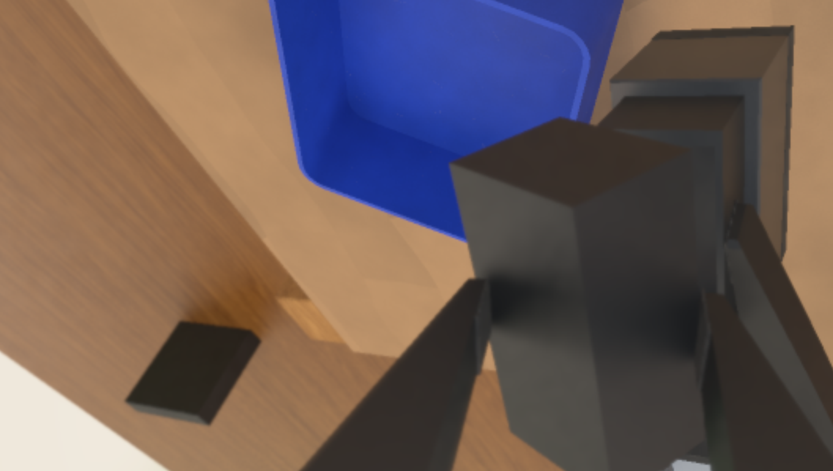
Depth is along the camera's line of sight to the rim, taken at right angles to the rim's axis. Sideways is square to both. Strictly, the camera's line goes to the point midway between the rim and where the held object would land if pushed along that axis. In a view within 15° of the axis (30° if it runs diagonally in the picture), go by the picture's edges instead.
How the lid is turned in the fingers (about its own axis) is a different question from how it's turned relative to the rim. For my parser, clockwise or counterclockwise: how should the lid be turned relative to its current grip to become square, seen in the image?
clockwise
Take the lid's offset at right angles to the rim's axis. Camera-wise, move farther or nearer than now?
Farther
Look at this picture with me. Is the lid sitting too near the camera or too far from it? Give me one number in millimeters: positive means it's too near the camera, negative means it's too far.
+7.5 mm
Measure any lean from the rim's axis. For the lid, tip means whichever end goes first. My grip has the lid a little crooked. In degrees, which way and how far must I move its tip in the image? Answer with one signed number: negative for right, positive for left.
23°
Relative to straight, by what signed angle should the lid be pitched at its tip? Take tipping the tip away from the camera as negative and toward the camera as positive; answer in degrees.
-15°
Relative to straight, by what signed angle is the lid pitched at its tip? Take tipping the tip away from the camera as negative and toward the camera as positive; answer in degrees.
+15°
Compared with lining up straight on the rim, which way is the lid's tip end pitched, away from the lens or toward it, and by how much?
Toward the lens, 15°
